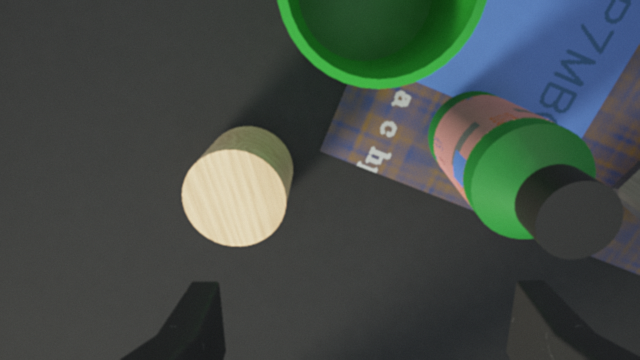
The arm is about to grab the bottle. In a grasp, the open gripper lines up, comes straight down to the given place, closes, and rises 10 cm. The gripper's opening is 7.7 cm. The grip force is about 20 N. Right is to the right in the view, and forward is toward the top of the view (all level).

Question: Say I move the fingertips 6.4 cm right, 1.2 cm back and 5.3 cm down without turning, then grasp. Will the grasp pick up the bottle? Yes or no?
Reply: No
